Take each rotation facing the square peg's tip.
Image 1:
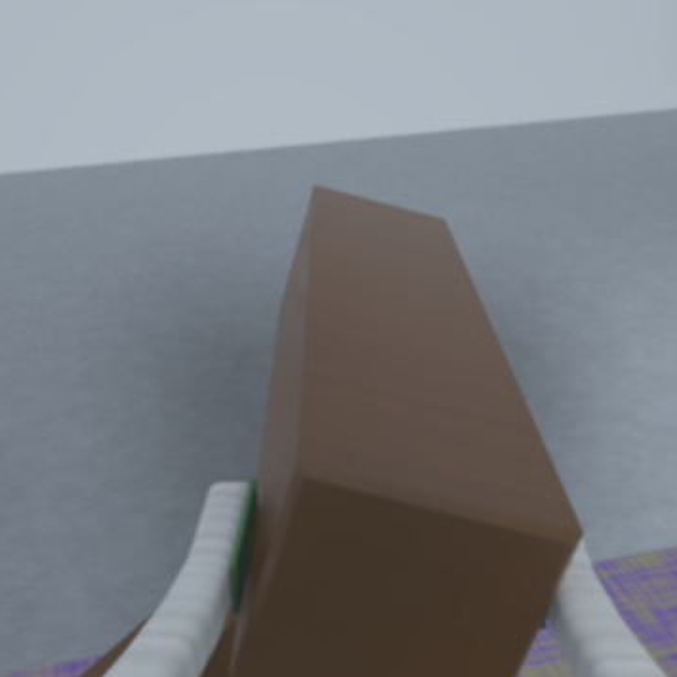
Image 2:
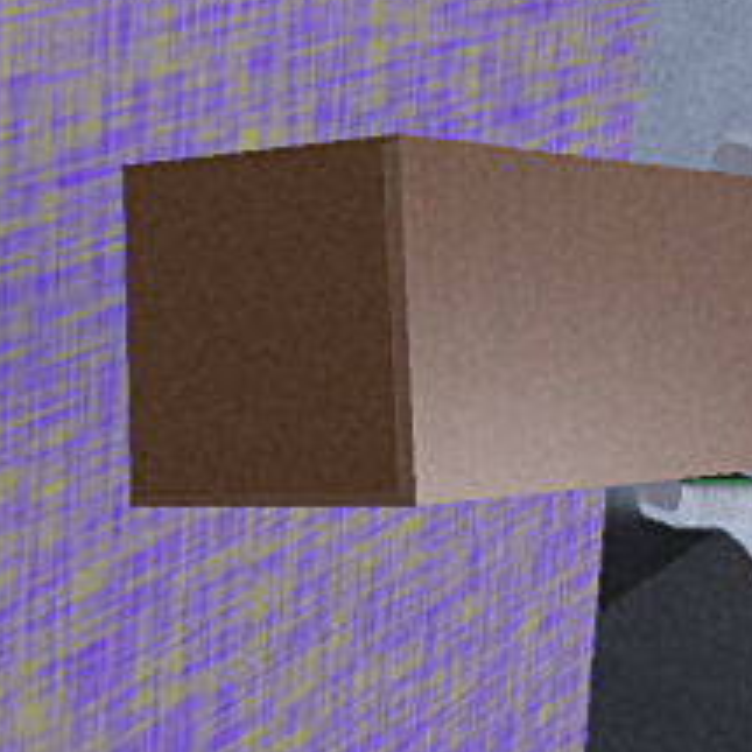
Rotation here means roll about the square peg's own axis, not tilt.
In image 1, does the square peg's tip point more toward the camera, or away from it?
away
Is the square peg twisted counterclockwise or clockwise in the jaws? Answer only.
counterclockwise
